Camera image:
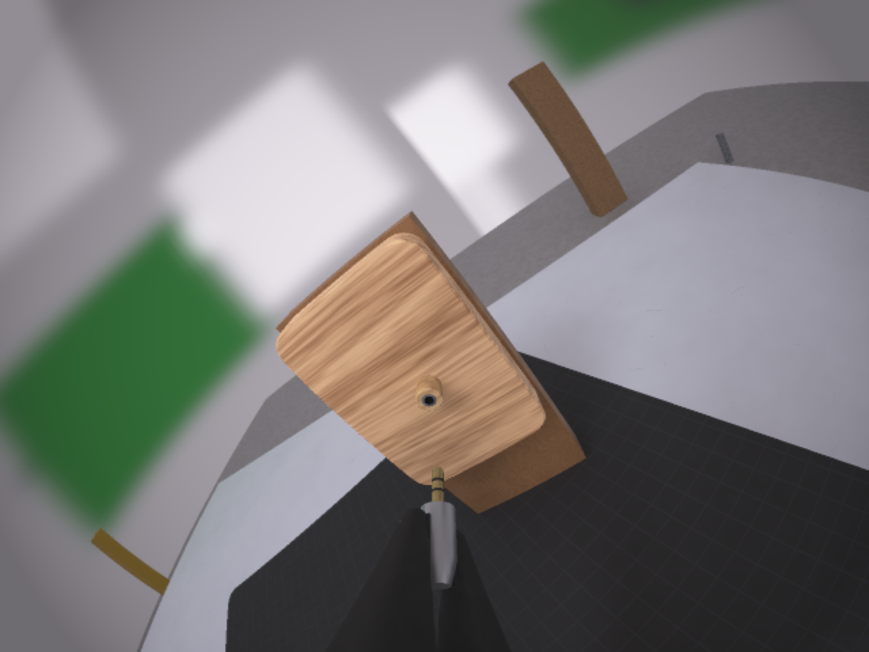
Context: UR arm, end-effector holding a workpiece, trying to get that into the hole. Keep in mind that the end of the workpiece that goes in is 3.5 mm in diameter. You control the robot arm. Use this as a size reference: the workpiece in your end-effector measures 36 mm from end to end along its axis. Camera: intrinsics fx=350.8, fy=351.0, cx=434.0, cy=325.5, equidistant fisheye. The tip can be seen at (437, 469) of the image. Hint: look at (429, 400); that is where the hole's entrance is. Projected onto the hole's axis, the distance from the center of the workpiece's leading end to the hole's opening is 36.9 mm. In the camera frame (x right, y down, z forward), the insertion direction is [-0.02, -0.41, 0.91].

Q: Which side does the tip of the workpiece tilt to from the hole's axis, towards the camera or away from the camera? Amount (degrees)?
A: 6° towards
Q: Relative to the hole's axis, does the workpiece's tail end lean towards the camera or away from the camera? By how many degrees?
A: 6° away
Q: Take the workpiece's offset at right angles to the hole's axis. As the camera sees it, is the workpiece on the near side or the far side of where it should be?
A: the near side
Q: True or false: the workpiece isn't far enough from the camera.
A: True
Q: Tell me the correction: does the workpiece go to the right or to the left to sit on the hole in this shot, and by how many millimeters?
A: To the left, 2 millimeters
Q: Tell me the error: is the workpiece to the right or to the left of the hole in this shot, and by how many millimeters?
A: To the right, 2 millimeters
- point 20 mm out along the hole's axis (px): (429, 435)
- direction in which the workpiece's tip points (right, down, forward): [0.00, -0.51, 0.86]
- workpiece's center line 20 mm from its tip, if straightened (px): (439, 524)
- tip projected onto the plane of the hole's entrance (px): (435, 397)
